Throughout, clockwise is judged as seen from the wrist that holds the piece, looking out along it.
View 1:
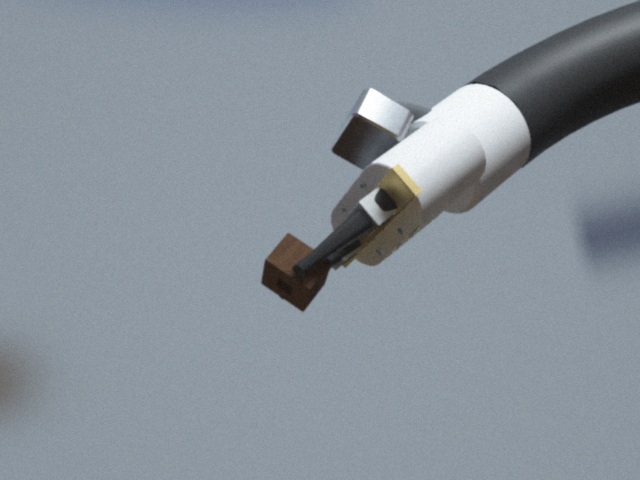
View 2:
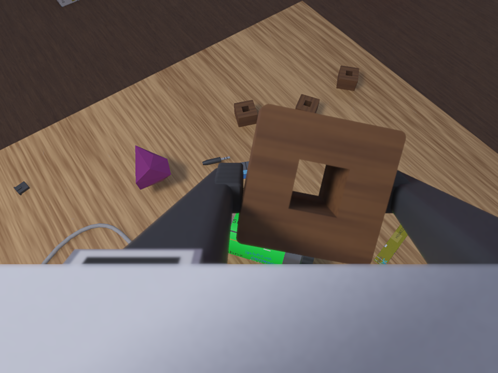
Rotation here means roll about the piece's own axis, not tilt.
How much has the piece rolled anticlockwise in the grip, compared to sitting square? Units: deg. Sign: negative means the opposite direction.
-11
